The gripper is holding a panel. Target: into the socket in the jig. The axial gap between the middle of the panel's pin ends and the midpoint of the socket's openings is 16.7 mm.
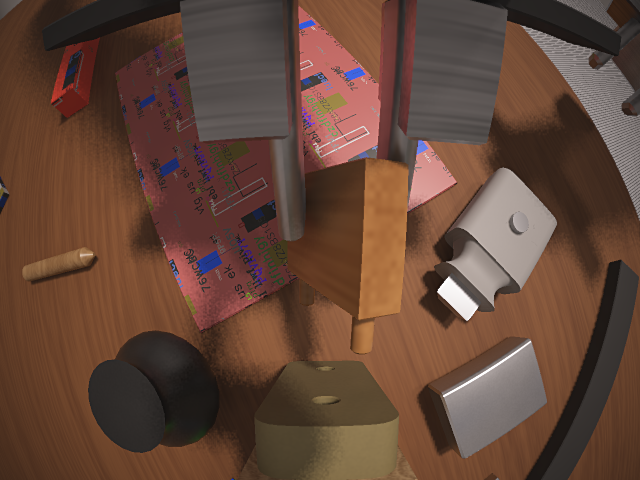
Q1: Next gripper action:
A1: Swing the panel's tail end 2° to the left and 19° away from the viewer, pivoting on its leading end. Turn it 23° clockwise, as seen from its tail end. Shift the panel 1.0 mm to the left and 0.7 mm away from the viewer. Then slide it straight in.

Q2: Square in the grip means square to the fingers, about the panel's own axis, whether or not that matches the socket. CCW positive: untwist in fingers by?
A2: -23°

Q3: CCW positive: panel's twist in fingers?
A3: +23°

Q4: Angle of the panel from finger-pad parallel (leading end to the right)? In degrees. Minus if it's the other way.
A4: -2

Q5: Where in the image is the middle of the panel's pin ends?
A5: [328, 323]

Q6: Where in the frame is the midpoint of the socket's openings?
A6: [325, 381]

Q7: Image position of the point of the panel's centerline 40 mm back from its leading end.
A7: [334, 175]

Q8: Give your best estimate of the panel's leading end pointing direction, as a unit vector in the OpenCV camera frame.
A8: [-0.03, 1.00, 0.09]

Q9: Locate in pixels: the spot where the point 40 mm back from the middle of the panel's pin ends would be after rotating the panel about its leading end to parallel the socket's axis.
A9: [327, 186]

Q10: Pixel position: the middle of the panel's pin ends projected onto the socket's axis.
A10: [325, 323]

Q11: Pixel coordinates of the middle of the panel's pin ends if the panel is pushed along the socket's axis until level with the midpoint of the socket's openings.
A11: [329, 381]
